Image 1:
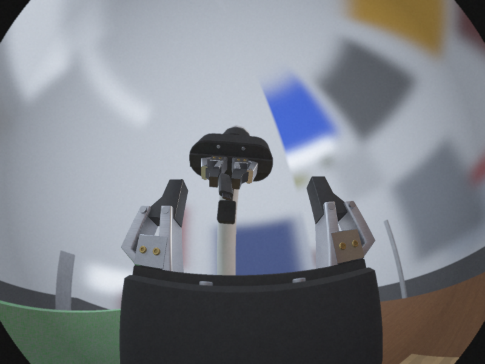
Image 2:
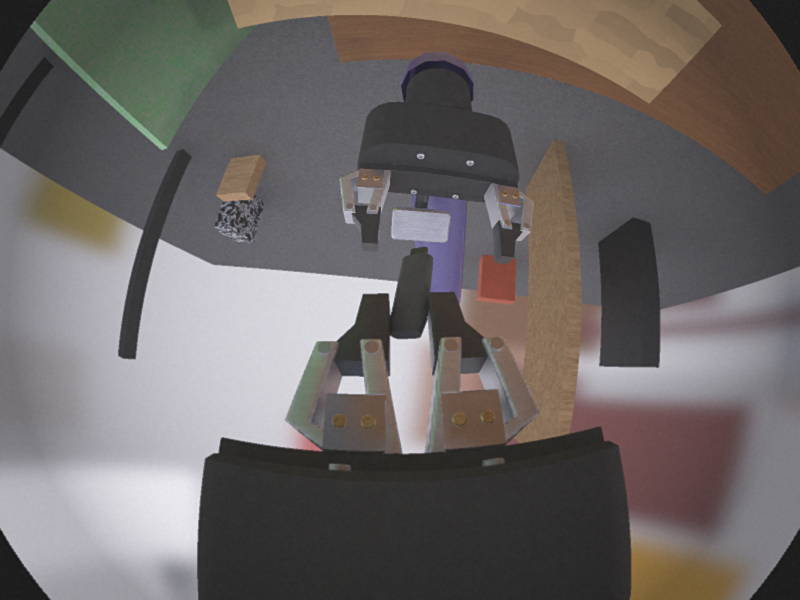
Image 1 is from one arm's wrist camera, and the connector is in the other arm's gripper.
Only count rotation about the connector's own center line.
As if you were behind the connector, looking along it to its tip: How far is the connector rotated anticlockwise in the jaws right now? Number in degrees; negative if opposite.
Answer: 19
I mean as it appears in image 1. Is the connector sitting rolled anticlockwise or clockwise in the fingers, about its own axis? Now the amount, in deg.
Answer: 19° clockwise
